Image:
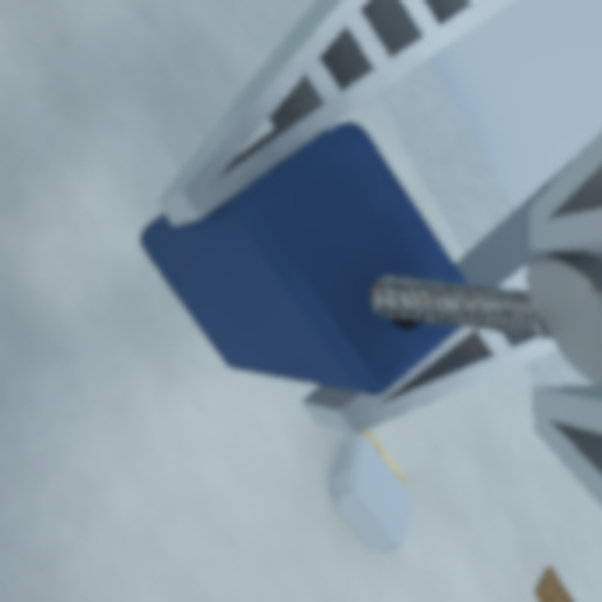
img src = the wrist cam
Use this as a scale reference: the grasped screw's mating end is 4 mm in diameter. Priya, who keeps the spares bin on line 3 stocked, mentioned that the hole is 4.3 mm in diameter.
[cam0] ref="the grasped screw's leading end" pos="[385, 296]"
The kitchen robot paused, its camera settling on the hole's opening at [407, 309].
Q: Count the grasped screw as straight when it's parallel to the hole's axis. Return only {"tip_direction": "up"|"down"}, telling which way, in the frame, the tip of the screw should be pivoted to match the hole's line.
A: {"tip_direction": "down"}

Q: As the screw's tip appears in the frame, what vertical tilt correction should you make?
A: Tip tilted down

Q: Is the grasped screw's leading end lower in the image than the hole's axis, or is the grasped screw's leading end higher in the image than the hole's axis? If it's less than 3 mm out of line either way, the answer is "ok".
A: ok

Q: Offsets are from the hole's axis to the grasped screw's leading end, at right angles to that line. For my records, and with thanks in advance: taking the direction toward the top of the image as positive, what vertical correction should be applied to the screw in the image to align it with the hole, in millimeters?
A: -1 mm

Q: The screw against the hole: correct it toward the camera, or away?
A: away

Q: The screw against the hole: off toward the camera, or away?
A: toward the camera

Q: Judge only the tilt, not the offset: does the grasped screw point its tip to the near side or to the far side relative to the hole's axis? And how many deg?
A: near side, 9.5°

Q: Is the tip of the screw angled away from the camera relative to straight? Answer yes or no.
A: no
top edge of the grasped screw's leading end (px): [386, 276]
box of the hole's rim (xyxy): [388, 288, 426, 330]
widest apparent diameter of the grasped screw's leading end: 38 px
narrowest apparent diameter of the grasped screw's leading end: 32 px
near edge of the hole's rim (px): [388, 309]
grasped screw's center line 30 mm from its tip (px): [579, 319]
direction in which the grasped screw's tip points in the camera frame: [-0.67, -0.06, 0.74]

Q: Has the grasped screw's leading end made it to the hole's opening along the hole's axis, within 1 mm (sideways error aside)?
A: yes
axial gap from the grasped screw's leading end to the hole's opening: 0 mm
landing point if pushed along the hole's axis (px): [384, 296]
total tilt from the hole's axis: 10.4°
